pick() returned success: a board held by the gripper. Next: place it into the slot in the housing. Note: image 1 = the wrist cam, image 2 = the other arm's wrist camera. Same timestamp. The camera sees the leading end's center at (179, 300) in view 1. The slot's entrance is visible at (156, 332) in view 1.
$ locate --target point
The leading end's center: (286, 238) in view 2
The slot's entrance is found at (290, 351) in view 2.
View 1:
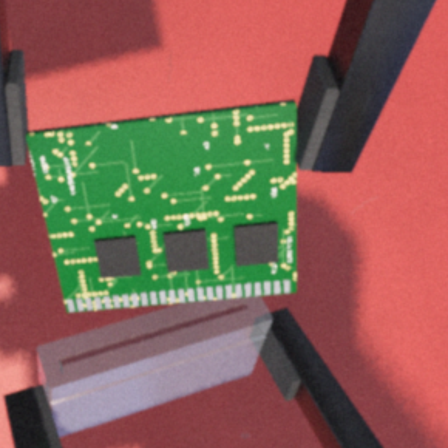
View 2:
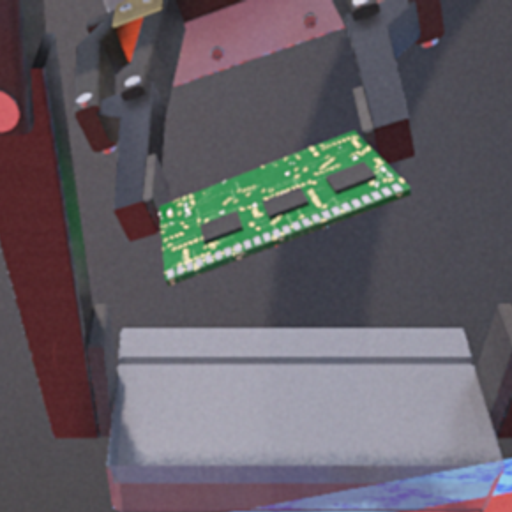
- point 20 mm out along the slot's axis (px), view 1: (164, 288)
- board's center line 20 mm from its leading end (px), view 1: (170, 229)
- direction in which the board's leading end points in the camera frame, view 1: [0.16, 0.84, 0.51]
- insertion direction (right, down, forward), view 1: [0.00, 0.70, 0.71]
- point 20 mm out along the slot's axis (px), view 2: (283, 279)
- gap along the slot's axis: 24.5 mm
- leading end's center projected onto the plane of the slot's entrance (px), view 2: (295, 324)
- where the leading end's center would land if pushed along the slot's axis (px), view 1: (168, 355)
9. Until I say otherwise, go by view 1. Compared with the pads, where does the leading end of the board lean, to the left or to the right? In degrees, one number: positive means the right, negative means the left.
9.7
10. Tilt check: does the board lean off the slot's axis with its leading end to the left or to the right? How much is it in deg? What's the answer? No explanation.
12.6° right
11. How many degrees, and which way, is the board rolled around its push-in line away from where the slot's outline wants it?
19.5° clockwise.
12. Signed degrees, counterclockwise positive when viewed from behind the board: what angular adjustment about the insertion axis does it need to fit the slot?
+19.5
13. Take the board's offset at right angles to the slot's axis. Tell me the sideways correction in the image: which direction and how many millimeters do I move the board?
Left, 3.8 mm
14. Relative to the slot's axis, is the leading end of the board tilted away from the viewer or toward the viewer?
toward
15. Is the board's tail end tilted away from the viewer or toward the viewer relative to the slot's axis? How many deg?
11.6° away
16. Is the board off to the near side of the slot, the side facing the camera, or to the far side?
near
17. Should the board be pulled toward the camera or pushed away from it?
pushed
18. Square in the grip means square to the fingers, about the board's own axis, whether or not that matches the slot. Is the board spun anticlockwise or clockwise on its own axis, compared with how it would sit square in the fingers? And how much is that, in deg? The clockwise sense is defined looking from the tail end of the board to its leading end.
1.2° clockwise
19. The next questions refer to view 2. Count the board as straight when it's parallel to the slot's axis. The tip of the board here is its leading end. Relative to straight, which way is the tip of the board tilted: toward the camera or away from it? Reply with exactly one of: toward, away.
toward
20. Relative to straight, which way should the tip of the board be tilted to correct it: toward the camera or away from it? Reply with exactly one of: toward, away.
away
